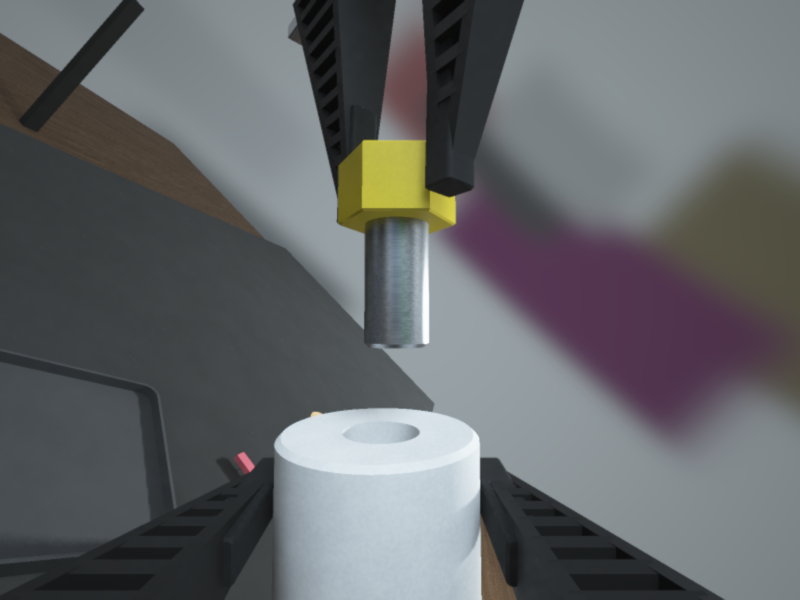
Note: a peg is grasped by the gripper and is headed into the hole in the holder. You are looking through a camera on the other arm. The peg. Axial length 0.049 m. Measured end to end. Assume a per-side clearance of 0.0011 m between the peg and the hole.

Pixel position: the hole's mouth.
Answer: x=381, y=431

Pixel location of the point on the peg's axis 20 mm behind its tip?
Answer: x=396, y=270

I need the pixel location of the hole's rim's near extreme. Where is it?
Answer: x=380, y=444

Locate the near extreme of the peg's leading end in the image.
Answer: x=397, y=348

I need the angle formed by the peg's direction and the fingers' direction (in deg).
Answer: 2°

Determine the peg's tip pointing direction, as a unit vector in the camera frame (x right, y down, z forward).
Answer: [0.00, 1.00, -0.06]

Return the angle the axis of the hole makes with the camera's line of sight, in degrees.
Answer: 74°

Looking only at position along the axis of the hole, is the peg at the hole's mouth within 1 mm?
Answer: no

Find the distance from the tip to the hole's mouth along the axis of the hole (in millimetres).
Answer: 20.4 mm

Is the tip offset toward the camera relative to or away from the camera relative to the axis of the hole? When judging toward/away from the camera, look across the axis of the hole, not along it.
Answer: away

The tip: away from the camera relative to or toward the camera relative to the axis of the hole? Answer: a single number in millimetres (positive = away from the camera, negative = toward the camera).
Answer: 4.2

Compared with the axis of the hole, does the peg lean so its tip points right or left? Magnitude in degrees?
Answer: 0°

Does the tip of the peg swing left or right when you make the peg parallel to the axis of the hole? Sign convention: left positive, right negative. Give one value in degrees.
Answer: 0

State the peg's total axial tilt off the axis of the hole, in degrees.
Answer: 0°
